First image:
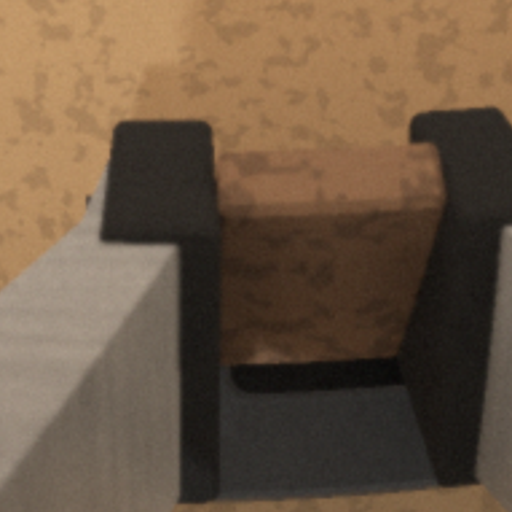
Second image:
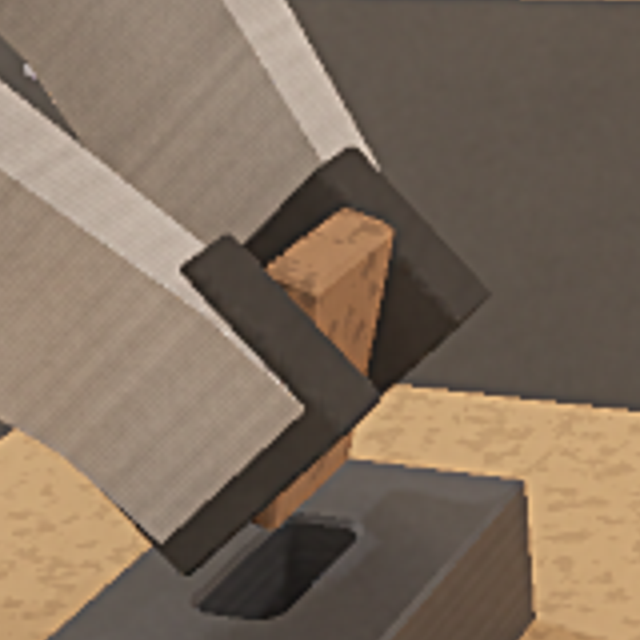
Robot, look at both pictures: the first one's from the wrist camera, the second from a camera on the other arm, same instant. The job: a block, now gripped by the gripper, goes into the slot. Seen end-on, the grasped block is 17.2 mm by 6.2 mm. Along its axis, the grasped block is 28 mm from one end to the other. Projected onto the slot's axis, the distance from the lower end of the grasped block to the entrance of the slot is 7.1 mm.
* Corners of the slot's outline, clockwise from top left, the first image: (228, 305), (430, 294), (438, 381), (231, 393)
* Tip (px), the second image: (286, 486)
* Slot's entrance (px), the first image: (333, 345)
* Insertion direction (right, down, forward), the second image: [0.04, 0.90, 0.43]
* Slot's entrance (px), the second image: (278, 564)
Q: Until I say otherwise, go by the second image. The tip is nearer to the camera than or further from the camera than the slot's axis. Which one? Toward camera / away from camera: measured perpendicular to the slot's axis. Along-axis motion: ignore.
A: Further
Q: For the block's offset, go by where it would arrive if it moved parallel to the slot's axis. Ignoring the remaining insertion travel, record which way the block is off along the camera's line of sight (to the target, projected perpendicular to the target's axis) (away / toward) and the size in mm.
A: Away, 3.1 mm
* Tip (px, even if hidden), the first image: (304, 336)
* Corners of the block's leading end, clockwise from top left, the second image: (227, 512), (301, 444), (341, 461), (270, 530)
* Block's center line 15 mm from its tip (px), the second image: (309, 360)
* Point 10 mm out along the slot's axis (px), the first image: (345, 328)
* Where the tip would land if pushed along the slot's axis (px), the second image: (293, 548)
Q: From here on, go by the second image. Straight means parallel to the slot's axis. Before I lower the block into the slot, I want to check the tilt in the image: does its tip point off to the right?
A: No
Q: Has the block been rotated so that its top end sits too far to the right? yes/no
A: yes
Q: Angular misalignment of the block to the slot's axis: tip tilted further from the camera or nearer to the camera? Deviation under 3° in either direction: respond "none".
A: Further
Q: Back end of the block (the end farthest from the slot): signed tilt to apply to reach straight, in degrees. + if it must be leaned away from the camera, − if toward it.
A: 9°
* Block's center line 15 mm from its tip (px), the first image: (318, 259)
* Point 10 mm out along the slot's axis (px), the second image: (267, 476)
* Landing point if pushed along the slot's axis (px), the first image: (298, 348)
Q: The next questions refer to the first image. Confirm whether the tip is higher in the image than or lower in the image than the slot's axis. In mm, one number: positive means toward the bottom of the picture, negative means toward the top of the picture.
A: 0.2
